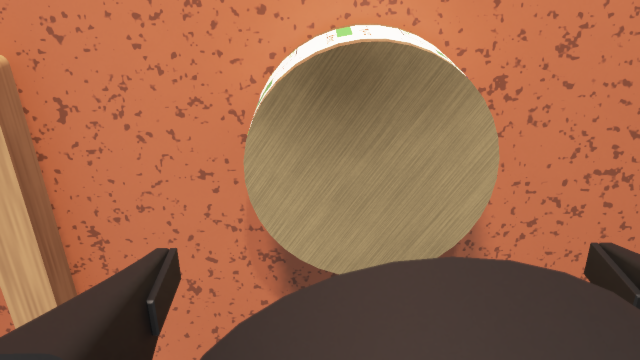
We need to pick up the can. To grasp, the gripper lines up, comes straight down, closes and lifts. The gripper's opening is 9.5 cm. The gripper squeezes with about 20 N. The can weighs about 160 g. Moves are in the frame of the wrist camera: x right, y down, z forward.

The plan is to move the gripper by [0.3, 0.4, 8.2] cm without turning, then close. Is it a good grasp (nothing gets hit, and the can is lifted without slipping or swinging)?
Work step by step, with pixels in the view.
Open fingertips: [241, 241] and [490, 238]
Their height above the table: 2.1 cm
Way in: clear.
The fingers overlap it by 1.4 cm from their tips.
They meet a corner or a slope.
That's too steep for friction to hold.
Answer: No.
